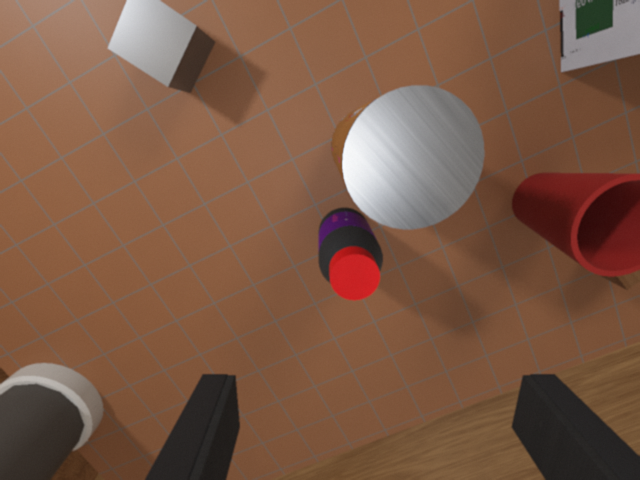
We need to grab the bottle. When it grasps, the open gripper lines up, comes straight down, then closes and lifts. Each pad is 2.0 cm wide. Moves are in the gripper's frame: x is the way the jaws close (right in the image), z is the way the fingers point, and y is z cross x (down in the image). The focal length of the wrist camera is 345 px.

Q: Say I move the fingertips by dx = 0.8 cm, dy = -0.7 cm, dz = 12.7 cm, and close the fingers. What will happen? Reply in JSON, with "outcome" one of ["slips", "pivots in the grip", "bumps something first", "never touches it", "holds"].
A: {"outcome": "holds"}

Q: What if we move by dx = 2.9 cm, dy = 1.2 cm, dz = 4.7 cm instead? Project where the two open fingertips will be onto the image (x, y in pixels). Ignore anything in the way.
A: (327, 344) and (518, 344)

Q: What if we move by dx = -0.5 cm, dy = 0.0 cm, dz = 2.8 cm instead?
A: (240, 347) and (463, 347)

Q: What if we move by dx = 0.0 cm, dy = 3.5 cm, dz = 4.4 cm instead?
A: (264, 390) and (450, 390)

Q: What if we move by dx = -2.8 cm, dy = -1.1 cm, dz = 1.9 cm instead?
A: (168, 336) and (413, 336)
